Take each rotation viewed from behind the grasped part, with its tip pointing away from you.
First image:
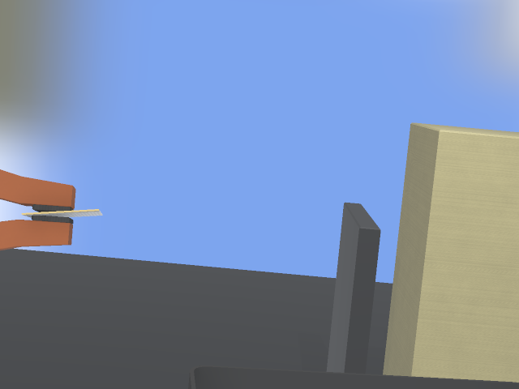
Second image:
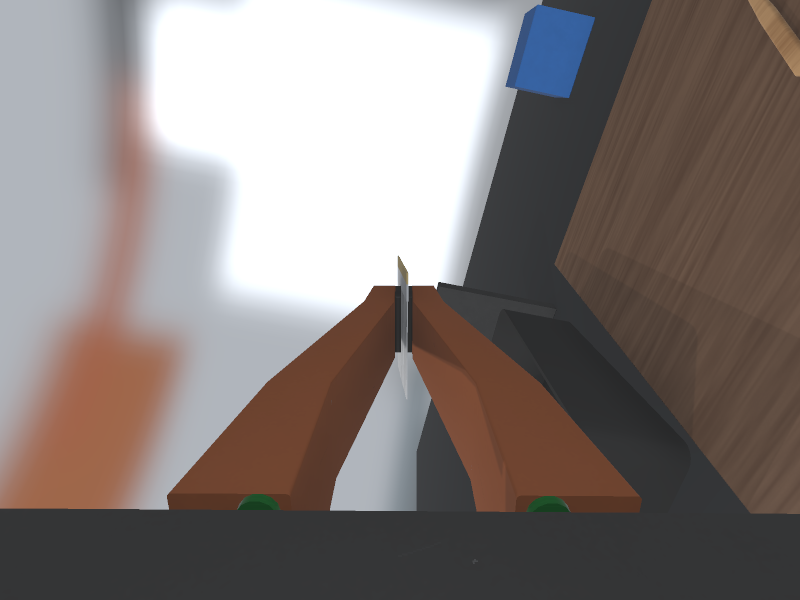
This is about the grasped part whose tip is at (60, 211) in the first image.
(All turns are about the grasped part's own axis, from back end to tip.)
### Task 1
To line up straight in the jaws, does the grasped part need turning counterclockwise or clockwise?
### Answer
Counterclockwise
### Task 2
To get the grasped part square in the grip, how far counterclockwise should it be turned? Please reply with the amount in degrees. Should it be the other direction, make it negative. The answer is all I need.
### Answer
7.2
